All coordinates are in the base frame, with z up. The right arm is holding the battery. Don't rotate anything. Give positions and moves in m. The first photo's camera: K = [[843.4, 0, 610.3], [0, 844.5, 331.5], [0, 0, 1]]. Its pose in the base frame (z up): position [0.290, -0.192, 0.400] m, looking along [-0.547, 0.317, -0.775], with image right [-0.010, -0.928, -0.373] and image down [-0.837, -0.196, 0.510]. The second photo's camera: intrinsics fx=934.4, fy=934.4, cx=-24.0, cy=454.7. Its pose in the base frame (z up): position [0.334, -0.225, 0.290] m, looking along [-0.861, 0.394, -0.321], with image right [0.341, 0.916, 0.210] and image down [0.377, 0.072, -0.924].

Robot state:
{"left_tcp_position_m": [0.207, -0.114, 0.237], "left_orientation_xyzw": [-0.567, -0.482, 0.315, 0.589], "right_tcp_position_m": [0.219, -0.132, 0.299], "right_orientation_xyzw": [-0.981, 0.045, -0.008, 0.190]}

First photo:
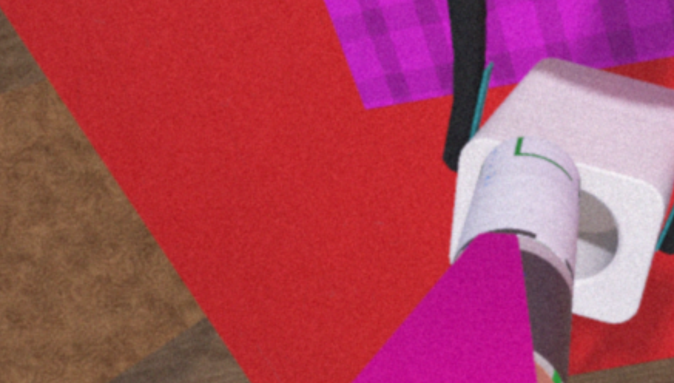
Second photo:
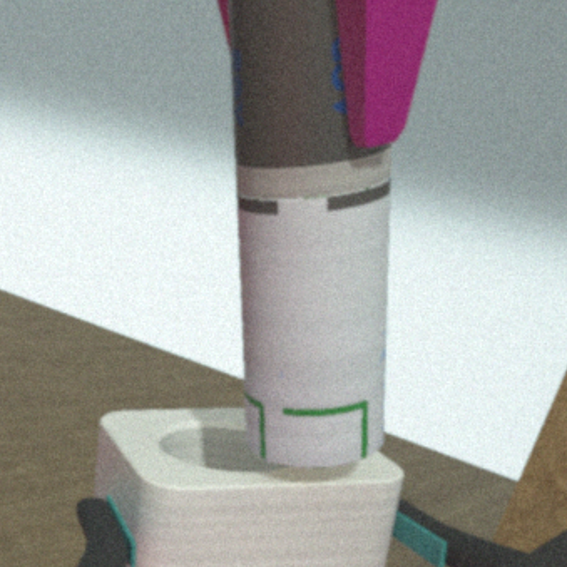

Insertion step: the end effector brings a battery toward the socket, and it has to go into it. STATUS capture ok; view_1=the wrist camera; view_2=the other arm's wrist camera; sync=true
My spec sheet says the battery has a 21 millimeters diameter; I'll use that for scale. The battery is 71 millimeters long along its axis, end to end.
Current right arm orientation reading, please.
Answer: [-0.981, 0.045, -0.008, 0.190]
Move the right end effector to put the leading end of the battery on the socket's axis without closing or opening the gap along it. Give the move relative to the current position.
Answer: [-0.015, -0.006, -0.001]
